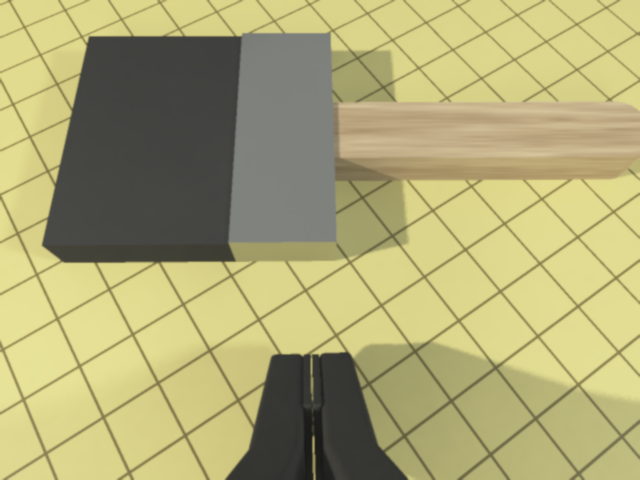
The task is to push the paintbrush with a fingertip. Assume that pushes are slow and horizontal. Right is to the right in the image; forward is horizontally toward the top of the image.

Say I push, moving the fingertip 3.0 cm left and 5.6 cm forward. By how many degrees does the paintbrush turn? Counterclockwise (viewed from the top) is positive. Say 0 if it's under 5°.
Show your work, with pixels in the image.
The push goes from [312, 391] to [201, 172].
In the image, it goes mostly up.
The center of mass is at [292, 141].
The push's line passes left of the center of mass.
Pushing up, left of the center of mass, turns it clockwise.
Answer: -18

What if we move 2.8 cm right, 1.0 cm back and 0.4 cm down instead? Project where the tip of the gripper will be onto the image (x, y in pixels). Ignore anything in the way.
[439, 440]
